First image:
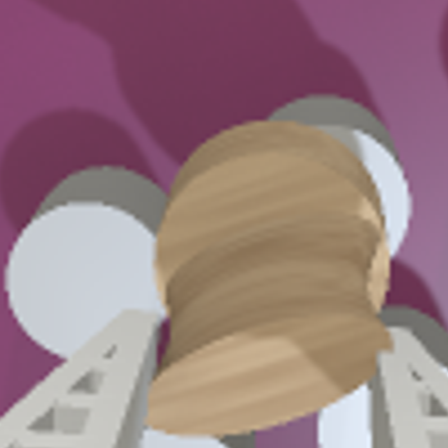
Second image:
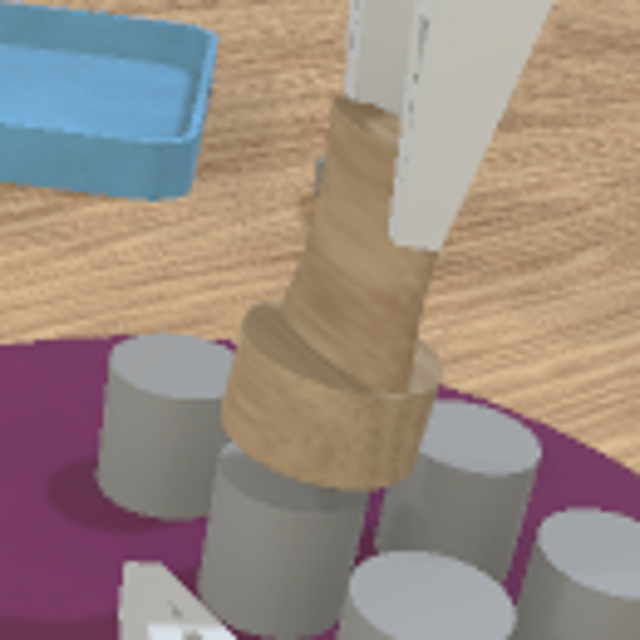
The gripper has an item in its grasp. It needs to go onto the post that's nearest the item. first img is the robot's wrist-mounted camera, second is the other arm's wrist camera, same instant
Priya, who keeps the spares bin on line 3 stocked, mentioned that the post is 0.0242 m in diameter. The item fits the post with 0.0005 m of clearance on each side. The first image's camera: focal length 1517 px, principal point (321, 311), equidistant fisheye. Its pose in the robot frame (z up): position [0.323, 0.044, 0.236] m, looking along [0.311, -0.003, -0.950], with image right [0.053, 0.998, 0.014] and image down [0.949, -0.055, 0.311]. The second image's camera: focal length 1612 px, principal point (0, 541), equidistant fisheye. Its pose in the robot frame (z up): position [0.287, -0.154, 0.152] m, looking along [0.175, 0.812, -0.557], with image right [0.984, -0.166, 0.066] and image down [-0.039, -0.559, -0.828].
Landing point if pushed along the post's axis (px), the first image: (275, 207)
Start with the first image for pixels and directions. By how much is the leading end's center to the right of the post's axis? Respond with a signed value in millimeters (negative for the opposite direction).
-7
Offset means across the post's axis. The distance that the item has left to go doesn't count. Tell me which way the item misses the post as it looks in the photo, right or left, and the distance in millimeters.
Left, 7 millimeters
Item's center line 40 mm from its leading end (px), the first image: (266, 345)
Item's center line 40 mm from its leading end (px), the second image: (386, 188)
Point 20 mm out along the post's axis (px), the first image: (327, 245)
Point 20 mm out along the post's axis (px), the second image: (316, 356)
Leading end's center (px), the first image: (274, 225)
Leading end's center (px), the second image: (317, 436)
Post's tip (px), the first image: (324, 208)
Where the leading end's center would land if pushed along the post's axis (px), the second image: (306, 495)
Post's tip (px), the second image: (295, 470)
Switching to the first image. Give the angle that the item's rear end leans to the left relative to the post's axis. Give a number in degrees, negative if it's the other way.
+0.4
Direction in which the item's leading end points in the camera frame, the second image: [-0.15, 0.82, 0.55]
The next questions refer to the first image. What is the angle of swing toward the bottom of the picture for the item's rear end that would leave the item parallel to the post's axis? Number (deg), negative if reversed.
-4.7
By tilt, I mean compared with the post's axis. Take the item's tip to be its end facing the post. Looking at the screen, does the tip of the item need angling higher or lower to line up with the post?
Lower
